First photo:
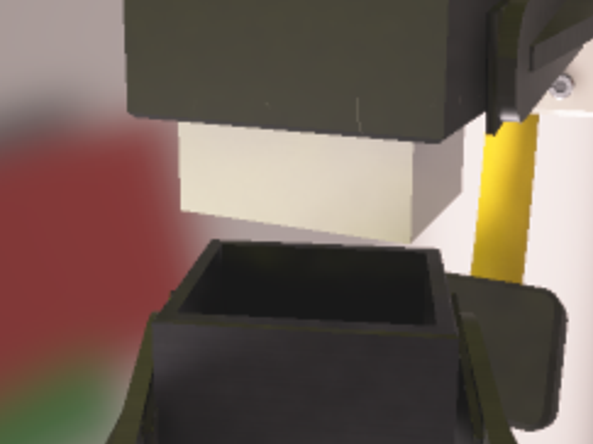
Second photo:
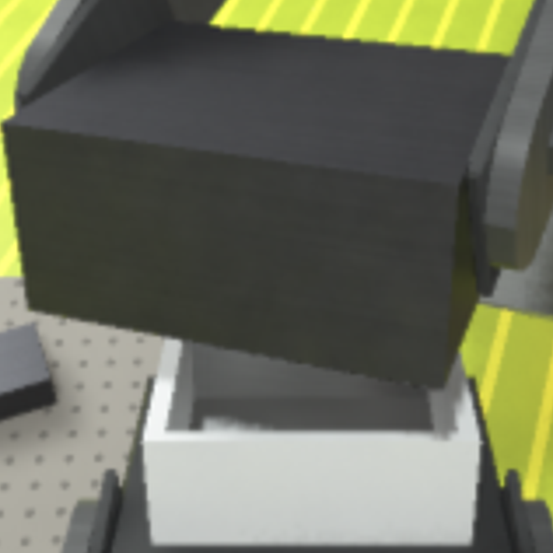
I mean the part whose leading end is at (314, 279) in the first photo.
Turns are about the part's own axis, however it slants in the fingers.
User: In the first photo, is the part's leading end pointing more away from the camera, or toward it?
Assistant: toward

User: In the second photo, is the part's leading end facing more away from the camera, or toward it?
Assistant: away

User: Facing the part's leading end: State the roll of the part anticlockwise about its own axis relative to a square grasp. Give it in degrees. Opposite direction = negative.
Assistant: -6
